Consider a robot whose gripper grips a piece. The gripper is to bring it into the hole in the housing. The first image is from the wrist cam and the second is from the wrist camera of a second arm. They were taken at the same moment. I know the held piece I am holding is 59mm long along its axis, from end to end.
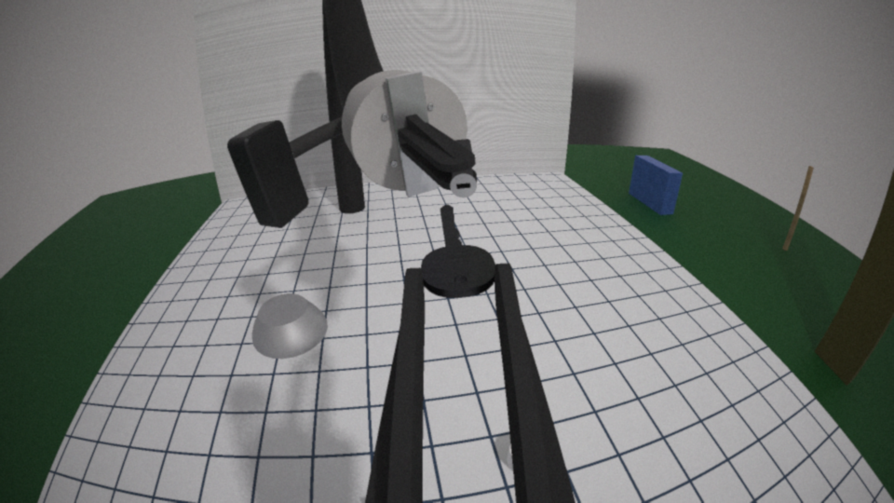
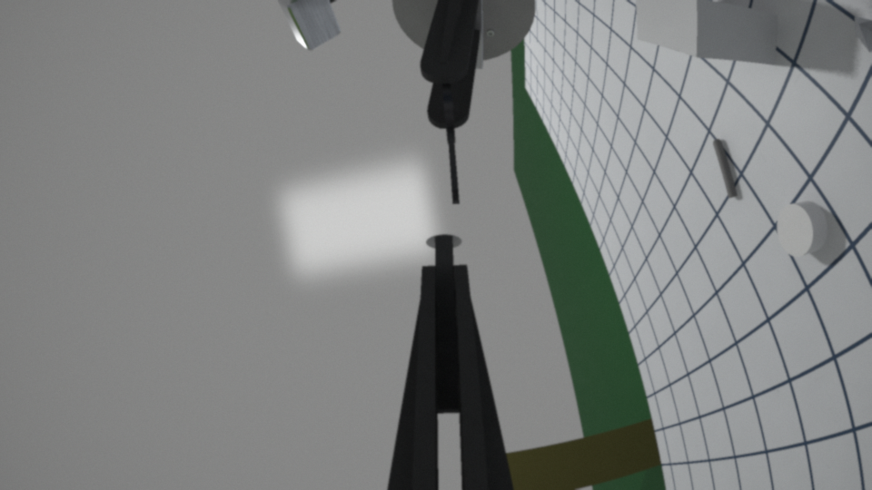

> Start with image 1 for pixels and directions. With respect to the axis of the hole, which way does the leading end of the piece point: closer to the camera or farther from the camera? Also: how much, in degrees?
1° farther
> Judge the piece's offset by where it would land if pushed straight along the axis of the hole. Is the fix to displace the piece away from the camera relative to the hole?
No
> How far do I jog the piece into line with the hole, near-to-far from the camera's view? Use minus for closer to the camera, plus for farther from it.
-5 mm
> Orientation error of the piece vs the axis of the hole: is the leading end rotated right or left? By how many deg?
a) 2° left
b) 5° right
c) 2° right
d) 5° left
d
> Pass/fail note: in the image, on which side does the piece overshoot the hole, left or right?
Left
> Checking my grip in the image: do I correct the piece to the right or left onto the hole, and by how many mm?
Right, 8 mm
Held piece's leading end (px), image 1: (446, 207)
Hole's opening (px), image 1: (463, 185)
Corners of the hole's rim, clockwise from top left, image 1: (456, 184), (470, 182), (470, 187), (456, 189)
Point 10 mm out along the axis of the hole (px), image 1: (464, 195)
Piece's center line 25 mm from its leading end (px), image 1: (452, 236)
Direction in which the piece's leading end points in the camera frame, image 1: [-0.09, -0.57, 0.82]
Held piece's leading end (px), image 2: (456, 202)
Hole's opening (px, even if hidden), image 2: (443, 242)
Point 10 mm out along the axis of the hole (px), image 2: (443, 216)
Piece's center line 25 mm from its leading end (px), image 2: (451, 148)
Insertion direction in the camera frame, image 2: [0.02, 0.92, -0.40]
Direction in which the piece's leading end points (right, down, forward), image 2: [0.03, 0.88, -0.48]
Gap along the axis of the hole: 11 mm
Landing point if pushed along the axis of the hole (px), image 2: (457, 231)
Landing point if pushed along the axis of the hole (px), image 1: (446, 196)
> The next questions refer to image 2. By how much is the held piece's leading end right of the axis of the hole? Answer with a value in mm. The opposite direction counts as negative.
+5
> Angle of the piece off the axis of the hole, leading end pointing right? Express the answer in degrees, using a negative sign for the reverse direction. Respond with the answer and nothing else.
+1
